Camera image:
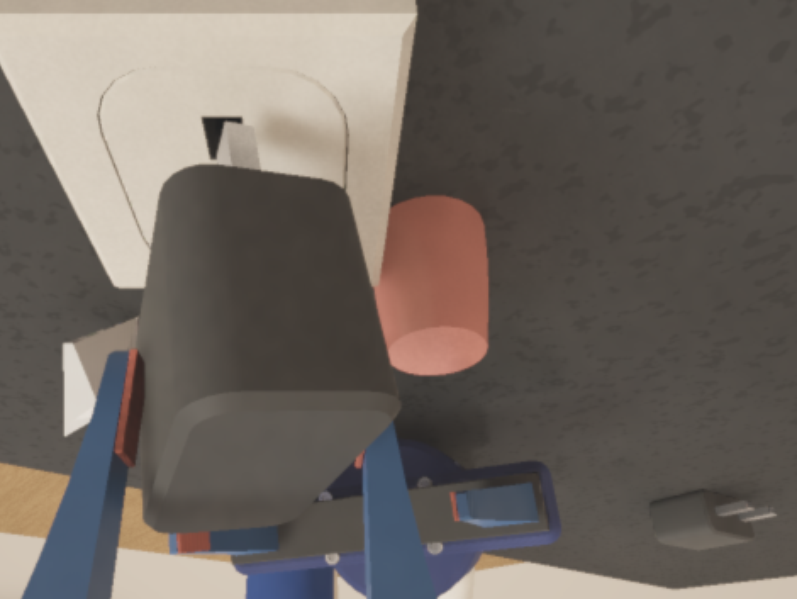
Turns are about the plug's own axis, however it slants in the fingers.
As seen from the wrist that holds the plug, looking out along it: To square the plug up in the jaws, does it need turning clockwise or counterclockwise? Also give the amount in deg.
counterclockwise, 19°
